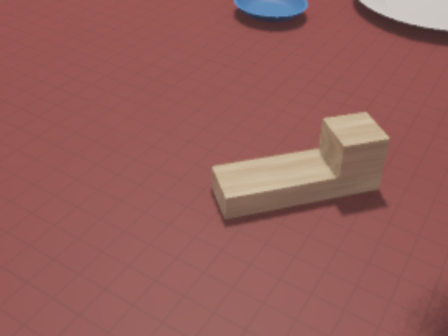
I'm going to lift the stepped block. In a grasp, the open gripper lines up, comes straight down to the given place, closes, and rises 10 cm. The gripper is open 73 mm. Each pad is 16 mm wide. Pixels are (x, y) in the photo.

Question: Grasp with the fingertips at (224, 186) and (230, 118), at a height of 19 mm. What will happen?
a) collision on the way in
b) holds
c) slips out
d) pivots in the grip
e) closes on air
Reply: e
